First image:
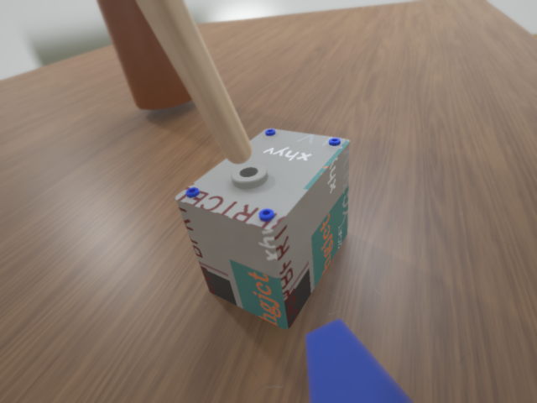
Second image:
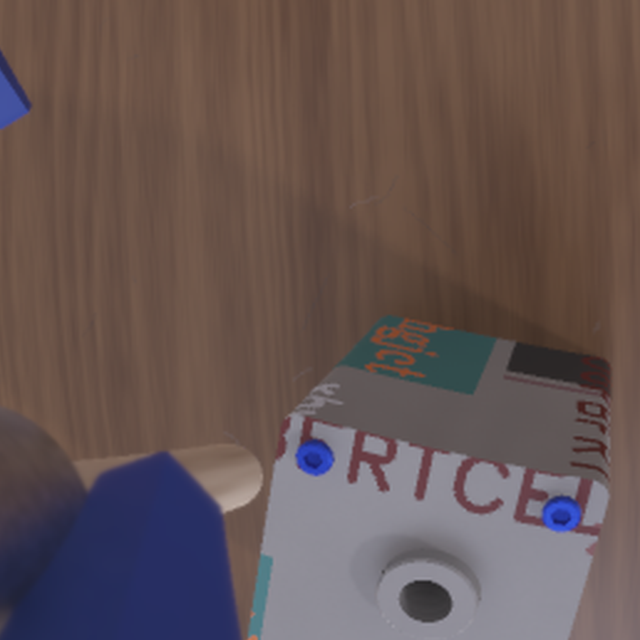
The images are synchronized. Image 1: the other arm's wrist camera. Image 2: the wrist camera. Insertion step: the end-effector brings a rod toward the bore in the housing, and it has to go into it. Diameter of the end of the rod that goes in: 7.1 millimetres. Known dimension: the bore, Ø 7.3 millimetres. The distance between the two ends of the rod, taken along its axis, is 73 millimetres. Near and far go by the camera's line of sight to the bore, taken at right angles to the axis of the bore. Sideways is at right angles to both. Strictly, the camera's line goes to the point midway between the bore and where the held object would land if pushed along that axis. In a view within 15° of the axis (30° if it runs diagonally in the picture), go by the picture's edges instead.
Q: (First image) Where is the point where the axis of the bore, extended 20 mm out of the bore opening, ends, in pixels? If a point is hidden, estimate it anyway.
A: [239, 122]
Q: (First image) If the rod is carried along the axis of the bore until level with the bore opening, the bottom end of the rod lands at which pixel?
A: [256, 226]
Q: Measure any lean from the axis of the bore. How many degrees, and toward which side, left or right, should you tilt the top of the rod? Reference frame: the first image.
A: 12 degrees, right
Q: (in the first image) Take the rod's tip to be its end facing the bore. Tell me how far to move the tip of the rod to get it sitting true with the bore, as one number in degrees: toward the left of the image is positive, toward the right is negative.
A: 12°
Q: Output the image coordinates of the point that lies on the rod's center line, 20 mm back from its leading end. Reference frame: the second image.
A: [167, 489]
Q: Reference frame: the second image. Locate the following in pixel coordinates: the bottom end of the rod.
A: [239, 473]
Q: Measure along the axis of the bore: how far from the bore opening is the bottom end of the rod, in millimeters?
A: 23 mm
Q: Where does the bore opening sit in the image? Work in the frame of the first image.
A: [248, 172]
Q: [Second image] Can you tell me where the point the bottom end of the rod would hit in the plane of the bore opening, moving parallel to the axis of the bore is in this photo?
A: [304, 405]
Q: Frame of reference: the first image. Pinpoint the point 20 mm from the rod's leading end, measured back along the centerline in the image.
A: [209, 94]
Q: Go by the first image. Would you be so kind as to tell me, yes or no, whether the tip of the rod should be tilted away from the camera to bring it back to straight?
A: No
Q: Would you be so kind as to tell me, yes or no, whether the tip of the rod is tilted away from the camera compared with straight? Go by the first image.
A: Yes
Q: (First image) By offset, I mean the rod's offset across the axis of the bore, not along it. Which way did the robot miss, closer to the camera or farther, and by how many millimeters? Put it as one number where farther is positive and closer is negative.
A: -33 mm
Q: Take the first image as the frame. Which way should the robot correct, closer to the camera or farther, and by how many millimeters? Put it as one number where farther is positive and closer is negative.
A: +33 mm
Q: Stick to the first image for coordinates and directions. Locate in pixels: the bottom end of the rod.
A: [242, 159]
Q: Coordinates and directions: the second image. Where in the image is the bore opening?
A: [425, 601]
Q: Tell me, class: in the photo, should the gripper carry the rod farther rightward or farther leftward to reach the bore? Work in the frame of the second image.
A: It should carry it farther rightward.
